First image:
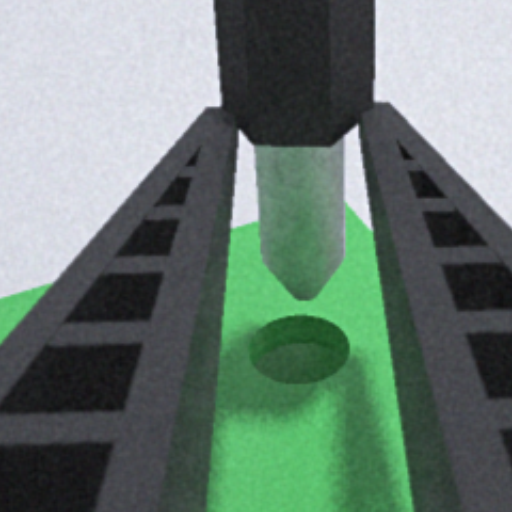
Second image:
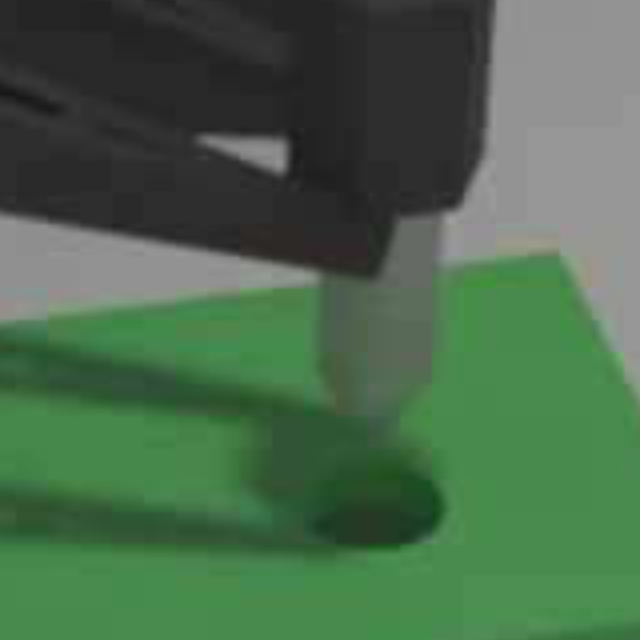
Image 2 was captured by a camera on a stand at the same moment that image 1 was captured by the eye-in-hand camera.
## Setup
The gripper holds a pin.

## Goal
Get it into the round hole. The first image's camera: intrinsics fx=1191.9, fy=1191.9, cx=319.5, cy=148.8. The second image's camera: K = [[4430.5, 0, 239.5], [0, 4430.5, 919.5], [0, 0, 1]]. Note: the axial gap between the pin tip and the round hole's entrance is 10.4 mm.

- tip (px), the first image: (304, 292)
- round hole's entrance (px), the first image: (299, 348)
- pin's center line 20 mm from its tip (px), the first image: (300, 168)
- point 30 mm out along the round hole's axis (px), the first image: (291, 170)
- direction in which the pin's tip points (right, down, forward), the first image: [0.02, 0.84, 0.54]
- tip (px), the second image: (371, 424)
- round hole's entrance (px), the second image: (372, 505)
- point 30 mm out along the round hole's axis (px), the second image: (385, 244)
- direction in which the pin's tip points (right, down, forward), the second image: [-0.02, 0.73, 0.68]
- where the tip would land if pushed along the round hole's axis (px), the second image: (367, 511)
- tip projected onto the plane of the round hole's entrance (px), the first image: (306, 349)
